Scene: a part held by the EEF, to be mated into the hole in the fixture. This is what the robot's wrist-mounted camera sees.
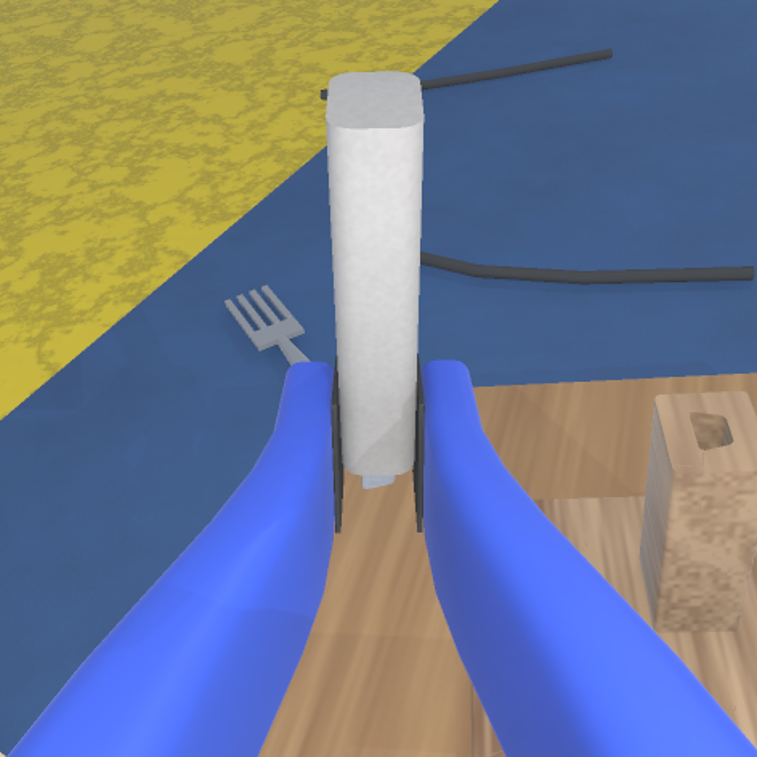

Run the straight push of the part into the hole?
Not yet. Swing the part's tail end 7° to the left, pivoting on its lower end. Roll it 4° clockwise, as seen from its tail end. Move the part 44.1 mm to the right and 13.5 mm further from the camera. Then push it straight in.

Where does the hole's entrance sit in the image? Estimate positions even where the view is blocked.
(711, 430)

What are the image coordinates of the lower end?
(378, 469)

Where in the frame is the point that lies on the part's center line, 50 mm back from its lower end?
(374, 102)

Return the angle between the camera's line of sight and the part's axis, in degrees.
44°

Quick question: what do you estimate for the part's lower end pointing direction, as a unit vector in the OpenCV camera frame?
[0.02, 0.75, 0.66]

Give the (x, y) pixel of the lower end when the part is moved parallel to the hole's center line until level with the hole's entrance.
(382, 495)

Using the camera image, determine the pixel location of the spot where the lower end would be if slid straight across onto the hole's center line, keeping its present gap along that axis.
(716, 402)
